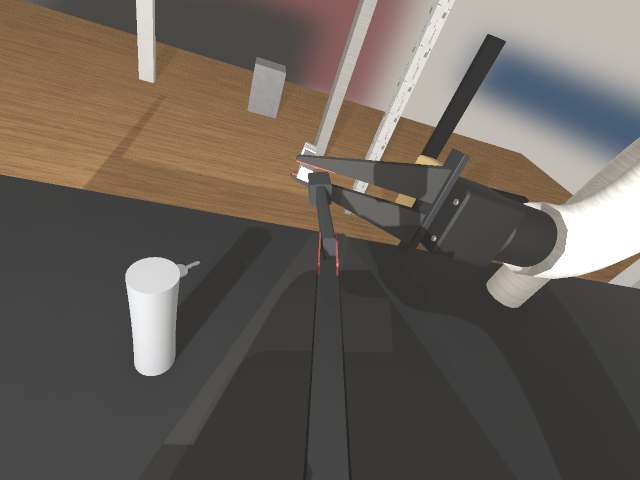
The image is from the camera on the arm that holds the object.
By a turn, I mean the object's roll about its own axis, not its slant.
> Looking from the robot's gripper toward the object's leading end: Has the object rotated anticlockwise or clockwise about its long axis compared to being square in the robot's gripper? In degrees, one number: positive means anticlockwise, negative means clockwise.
0
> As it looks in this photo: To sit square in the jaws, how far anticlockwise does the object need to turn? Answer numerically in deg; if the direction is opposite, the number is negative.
0
